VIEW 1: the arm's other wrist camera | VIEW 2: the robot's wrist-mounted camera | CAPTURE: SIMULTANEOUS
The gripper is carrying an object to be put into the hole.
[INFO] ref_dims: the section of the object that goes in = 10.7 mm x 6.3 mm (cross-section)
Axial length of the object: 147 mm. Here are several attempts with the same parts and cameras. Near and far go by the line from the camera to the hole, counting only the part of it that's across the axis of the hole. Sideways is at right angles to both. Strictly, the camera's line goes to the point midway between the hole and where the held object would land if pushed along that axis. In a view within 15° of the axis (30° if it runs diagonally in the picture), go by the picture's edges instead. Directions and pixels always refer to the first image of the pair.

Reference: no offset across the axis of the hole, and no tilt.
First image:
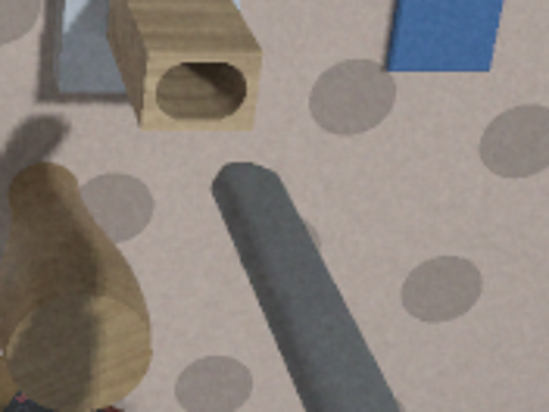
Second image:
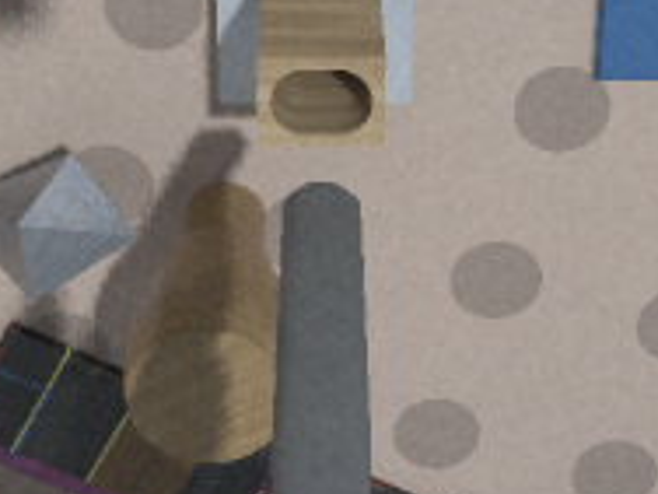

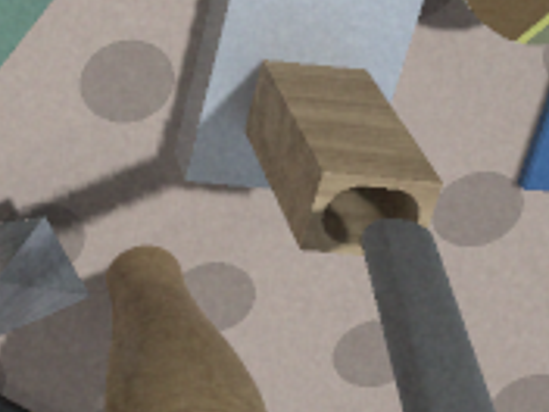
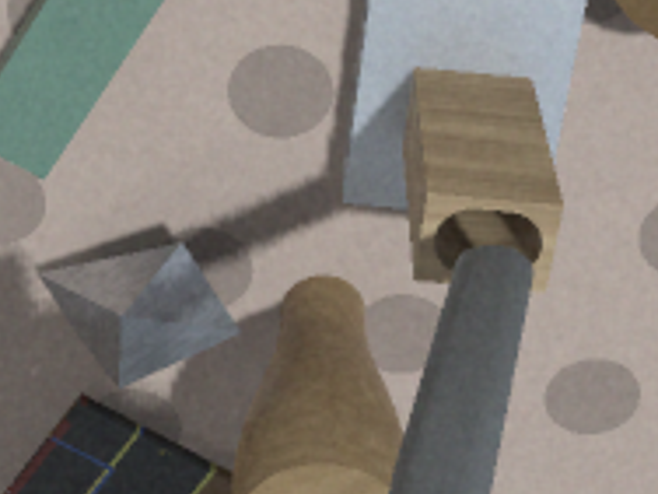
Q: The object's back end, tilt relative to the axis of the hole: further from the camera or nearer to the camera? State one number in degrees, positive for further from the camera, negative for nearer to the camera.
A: -13

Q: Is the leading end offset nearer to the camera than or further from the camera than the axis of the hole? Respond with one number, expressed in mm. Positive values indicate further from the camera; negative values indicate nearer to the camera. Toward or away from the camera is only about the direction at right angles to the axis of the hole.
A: -2.5

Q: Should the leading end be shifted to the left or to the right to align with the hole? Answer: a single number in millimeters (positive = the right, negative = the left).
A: -2.1

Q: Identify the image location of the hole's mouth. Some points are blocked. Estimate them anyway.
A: (370, 217)

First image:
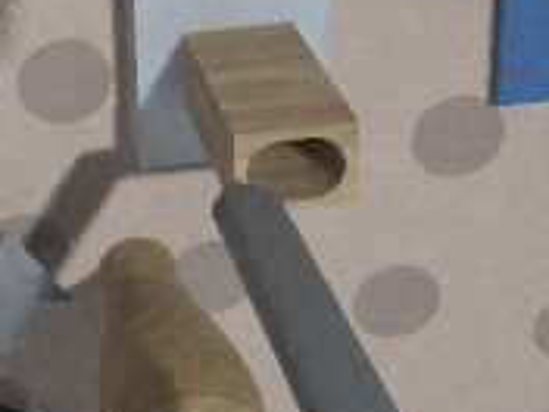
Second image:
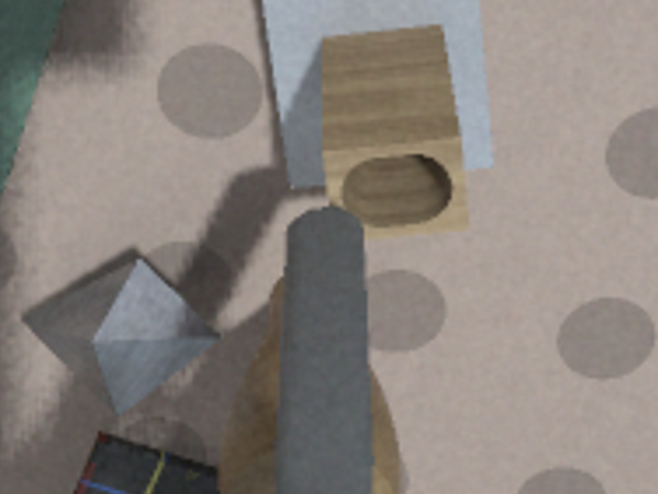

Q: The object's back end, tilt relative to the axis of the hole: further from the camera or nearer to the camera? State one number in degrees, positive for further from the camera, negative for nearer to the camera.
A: -2

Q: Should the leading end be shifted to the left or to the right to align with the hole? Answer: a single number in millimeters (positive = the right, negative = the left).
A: 9.4

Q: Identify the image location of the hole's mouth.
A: (296, 170)

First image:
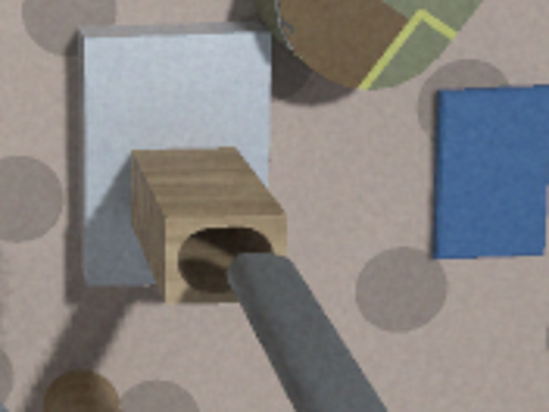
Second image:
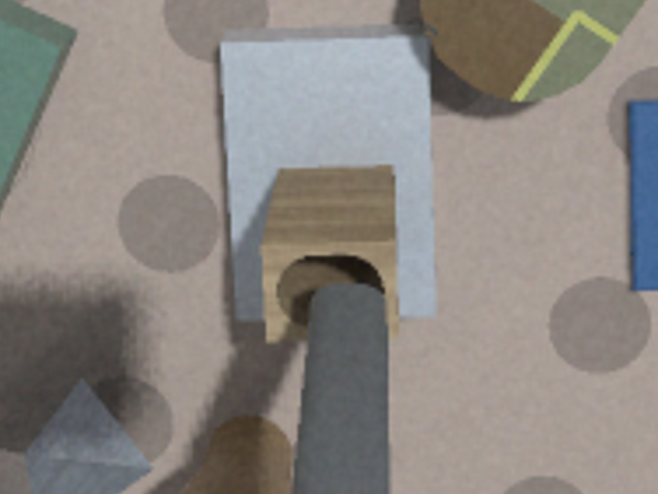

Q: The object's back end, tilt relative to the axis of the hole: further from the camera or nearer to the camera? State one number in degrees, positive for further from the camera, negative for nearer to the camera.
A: 2

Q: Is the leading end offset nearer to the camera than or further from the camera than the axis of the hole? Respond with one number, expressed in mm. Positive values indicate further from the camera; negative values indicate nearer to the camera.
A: -0.5

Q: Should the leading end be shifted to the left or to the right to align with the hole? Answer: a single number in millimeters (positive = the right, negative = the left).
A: -3.8

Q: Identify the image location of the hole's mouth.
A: (225, 260)

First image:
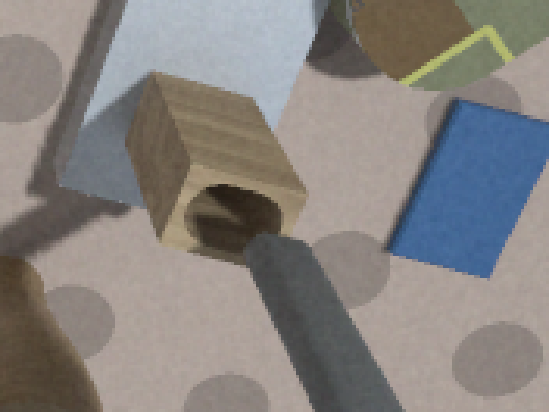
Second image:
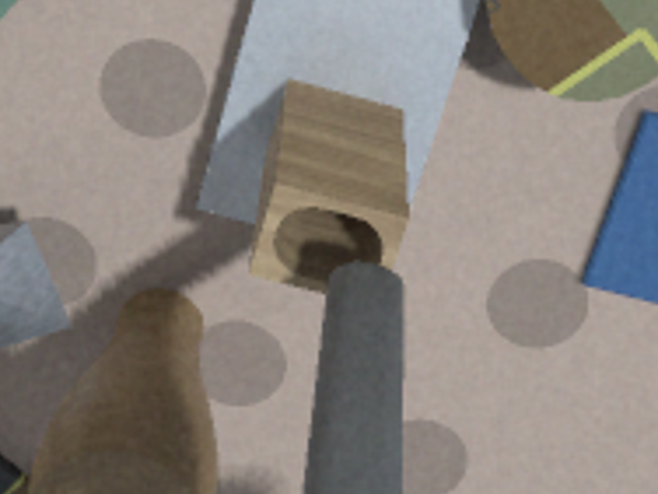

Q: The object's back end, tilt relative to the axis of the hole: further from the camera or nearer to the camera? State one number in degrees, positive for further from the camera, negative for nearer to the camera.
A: -5

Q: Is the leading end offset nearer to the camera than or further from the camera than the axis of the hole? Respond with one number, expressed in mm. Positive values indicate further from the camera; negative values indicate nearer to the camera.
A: 4.5

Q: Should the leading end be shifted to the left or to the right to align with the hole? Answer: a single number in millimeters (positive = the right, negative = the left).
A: -3.8

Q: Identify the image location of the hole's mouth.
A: (233, 219)
